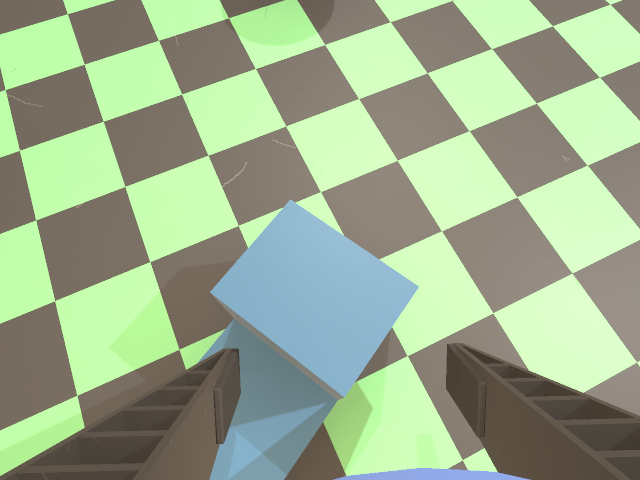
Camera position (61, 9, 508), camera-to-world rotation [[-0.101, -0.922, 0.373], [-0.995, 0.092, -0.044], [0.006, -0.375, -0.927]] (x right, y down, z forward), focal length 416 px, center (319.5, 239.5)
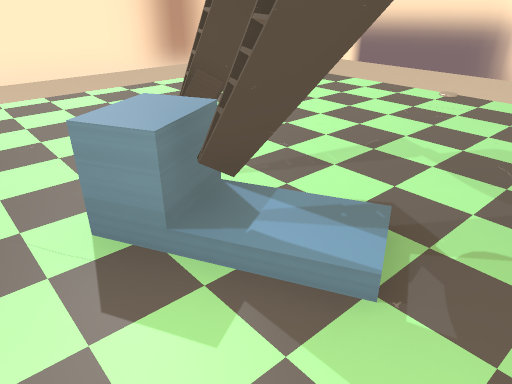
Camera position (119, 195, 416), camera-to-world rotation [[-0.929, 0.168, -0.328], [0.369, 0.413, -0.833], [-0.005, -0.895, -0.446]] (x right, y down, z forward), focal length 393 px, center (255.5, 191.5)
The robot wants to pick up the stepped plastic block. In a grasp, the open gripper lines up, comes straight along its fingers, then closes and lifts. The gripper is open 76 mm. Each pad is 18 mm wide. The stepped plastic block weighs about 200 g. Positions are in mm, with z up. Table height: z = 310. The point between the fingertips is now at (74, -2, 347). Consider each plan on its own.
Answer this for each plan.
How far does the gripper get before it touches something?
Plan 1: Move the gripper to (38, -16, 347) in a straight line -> All the way
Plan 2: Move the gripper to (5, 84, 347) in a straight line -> All the way
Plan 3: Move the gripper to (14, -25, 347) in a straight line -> All the way
